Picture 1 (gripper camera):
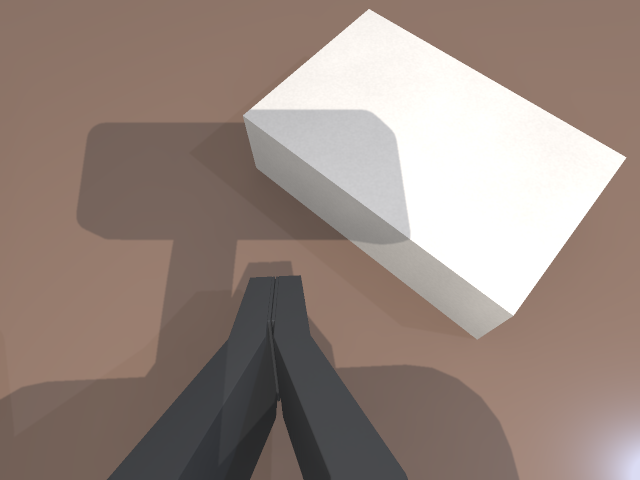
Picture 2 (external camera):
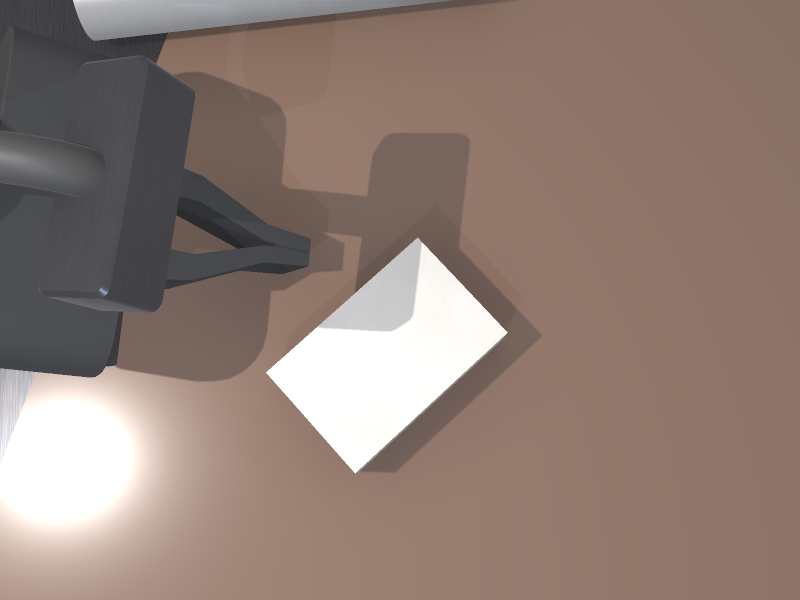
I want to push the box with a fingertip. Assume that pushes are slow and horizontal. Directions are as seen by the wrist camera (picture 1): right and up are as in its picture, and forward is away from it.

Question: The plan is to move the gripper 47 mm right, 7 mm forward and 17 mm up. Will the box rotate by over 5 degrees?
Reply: Yes.

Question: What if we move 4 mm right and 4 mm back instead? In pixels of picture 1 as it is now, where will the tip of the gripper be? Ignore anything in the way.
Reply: (293, 319)

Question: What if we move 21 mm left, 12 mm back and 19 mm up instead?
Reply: (179, 239)
